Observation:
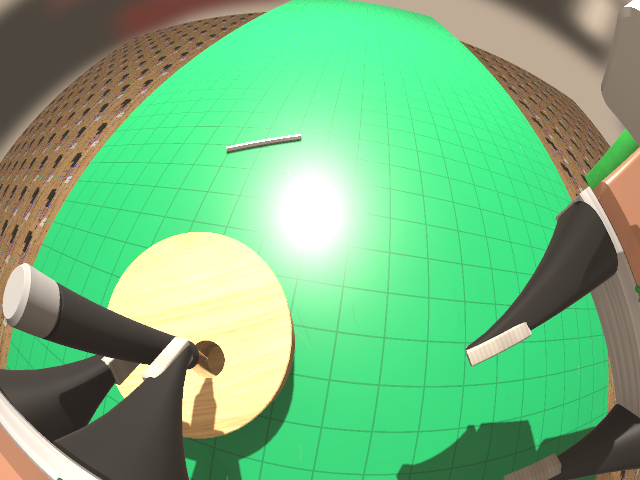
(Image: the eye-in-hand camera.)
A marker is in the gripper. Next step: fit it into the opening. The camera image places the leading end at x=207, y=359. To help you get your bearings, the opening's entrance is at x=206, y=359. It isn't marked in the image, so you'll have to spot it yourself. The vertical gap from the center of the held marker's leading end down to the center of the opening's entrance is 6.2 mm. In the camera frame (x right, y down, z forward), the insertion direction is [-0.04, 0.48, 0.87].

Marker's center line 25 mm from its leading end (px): x=179, y=353
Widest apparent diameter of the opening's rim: 38 px
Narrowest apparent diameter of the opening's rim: 35 px
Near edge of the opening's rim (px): x=224, y=361
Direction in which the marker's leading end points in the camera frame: [0.00, 0.49, 0.87]
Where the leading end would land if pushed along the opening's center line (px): x=211, y=359
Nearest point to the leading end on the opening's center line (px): x=201, y=358
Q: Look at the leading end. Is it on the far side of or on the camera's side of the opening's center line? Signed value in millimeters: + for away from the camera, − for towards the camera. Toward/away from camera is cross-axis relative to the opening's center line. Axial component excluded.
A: -2.7
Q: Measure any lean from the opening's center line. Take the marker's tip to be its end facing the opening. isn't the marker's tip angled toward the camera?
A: yes
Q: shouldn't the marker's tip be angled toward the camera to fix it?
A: no
